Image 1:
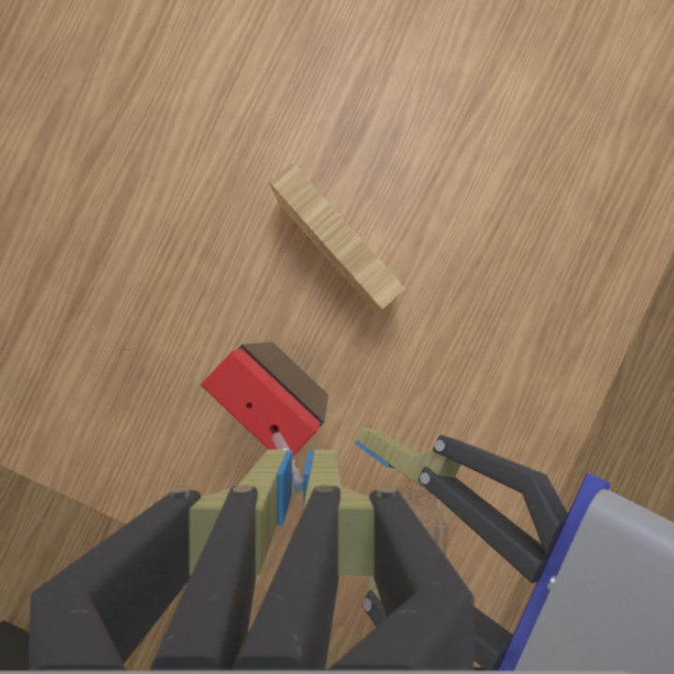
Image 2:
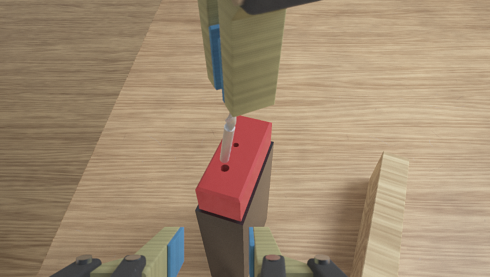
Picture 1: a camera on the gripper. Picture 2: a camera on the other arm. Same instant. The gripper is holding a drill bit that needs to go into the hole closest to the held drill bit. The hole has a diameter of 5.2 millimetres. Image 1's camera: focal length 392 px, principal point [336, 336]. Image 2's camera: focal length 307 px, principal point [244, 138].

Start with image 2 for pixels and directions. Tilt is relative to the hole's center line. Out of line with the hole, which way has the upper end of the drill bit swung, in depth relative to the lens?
Toward the lens

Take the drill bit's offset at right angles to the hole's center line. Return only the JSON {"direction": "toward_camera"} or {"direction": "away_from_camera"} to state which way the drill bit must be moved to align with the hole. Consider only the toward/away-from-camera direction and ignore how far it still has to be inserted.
{"direction": "away_from_camera"}

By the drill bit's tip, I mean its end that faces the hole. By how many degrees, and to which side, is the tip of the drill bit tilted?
6° to the left

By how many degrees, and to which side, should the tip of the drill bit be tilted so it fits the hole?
6° to the right

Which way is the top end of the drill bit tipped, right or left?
It's tipped right.
